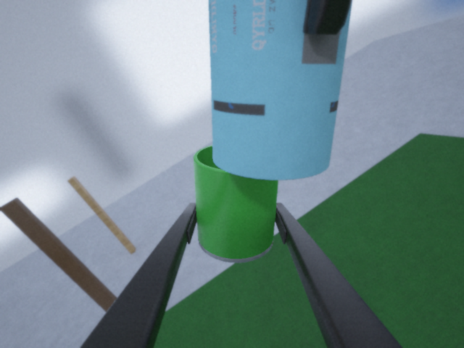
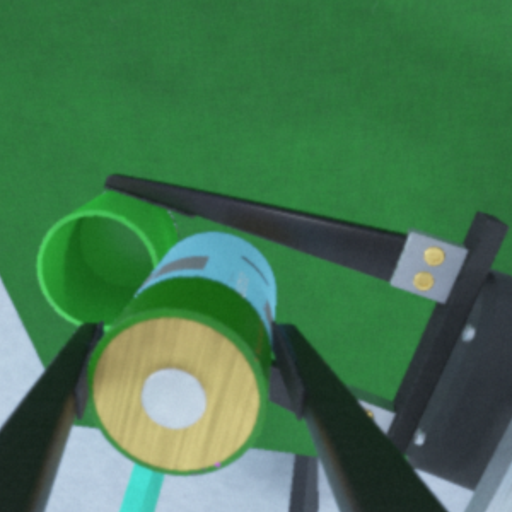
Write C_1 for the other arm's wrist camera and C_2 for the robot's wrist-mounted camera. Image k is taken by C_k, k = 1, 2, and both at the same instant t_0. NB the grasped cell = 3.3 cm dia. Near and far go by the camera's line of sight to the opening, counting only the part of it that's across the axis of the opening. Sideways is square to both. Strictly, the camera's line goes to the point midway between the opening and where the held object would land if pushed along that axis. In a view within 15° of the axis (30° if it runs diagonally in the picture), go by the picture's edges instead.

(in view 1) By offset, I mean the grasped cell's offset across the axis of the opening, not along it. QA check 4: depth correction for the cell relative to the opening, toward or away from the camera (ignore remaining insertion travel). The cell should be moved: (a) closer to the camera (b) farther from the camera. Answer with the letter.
b

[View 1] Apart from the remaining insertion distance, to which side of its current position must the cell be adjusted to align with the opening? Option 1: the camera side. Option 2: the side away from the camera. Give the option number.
2

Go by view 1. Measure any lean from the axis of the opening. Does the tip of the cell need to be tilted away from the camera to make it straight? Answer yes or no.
yes

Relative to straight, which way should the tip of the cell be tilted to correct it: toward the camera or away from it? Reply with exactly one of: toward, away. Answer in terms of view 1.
away

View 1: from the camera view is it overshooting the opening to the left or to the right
to the right

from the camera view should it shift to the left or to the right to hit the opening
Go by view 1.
to the left
